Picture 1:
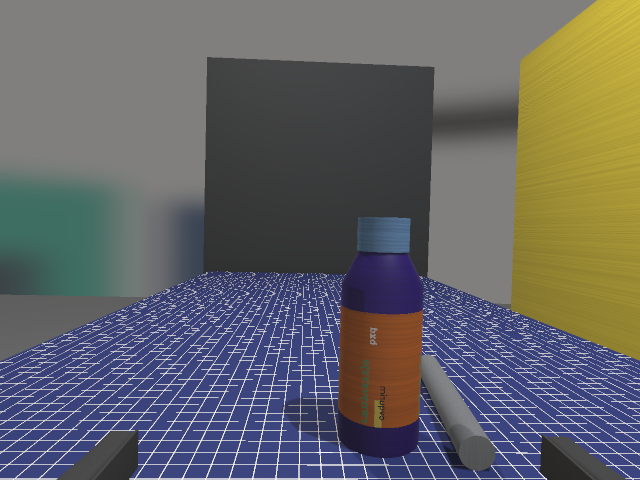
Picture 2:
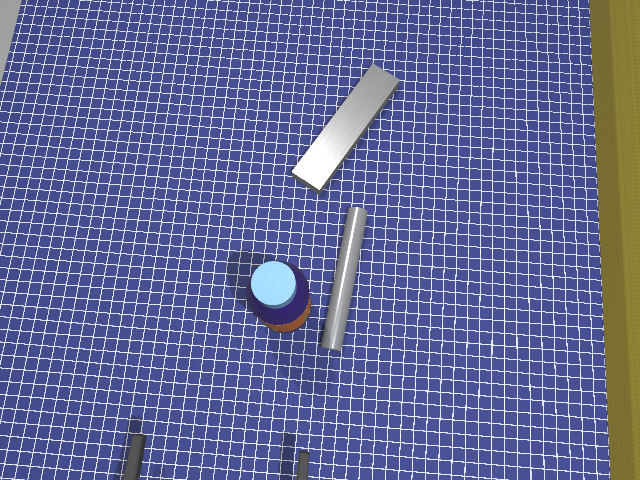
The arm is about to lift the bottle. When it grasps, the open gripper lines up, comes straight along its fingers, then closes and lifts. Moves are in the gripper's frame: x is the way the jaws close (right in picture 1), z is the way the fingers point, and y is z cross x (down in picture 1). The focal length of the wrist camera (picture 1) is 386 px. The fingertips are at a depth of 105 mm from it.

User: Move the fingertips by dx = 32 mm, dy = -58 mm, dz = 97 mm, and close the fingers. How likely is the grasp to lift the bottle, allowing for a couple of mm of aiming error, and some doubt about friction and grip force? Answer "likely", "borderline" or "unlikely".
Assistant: unlikely
